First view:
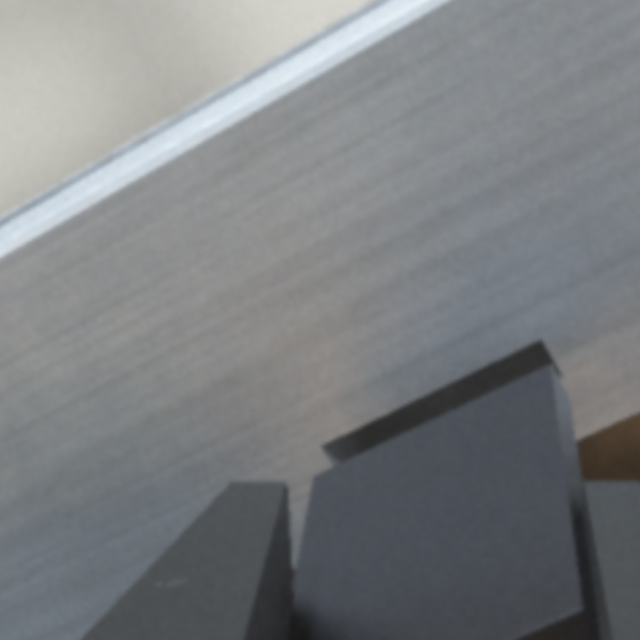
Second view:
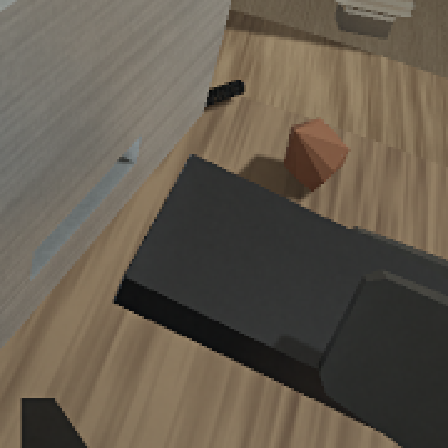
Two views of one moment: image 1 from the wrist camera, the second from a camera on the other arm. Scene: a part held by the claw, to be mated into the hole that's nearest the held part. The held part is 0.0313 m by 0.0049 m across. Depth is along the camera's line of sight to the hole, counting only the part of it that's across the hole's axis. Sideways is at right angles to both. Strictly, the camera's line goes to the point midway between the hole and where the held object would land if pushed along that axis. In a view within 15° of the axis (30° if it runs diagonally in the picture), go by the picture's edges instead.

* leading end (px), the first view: (440, 436)
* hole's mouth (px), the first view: (439, 412)
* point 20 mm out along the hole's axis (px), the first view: (409, 486)
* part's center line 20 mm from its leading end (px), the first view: (437, 524)
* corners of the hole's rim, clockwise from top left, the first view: (319, 446), (541, 338), (564, 377), (342, 482)
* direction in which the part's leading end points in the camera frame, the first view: [0.00, -0.38, 0.92]
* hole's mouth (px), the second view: (90, 202)
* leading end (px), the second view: (155, 221)
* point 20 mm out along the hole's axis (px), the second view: (219, 263)
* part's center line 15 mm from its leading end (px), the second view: (252, 268)
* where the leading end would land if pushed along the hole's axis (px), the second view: (97, 194)
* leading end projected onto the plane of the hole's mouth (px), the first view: (452, 405)

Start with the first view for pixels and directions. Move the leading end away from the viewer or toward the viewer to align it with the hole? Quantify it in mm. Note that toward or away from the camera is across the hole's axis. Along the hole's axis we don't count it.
1.6 mm away

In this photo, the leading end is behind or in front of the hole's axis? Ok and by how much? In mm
1.6 mm in front

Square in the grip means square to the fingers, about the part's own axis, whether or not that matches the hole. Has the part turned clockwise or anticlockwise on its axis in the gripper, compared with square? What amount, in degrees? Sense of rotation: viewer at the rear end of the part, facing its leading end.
27.6° anticlockwise

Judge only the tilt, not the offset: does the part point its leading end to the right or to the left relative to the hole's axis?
left

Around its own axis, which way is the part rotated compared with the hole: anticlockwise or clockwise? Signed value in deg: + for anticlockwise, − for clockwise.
-2.8

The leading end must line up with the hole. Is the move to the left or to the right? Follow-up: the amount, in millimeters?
1.2 mm left

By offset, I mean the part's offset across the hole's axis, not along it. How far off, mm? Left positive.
-1.2 mm

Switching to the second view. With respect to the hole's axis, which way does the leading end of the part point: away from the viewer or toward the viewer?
toward
